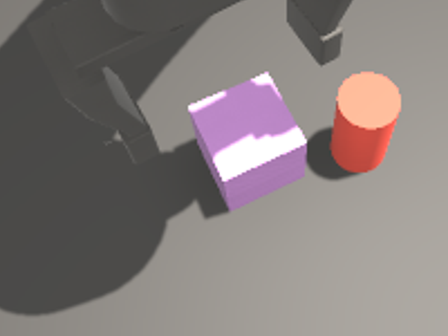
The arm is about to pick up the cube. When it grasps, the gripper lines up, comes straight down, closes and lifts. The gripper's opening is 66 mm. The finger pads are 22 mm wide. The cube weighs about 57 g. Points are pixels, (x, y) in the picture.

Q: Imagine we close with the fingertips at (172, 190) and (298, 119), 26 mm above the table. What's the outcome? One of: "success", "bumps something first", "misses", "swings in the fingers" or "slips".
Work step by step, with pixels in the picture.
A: Way in: clear.
The fingers overlap it by 14 mm from their tips.
Width at the pads: 39 mm
Once gripped, the pads press on it head-on.
Weight: about 57 g
Center of mass: (248, 142), 5 mm horizontally from the middle of where it's gripped
The pads can hold that.
Answer: success
